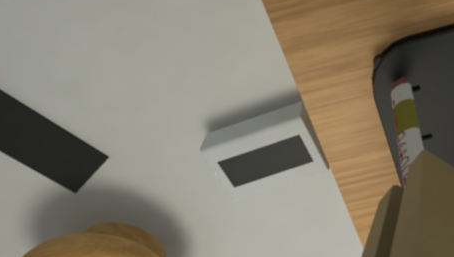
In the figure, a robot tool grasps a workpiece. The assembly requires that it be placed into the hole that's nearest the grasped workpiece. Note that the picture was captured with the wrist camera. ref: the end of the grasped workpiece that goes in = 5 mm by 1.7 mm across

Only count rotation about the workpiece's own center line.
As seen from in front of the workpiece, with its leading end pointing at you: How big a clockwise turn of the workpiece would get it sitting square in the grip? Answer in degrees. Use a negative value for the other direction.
+23
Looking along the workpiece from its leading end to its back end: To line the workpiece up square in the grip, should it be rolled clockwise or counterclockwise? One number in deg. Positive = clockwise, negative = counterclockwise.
+23
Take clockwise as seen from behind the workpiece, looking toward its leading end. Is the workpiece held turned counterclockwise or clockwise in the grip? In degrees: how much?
Clockwise, 23 degrees
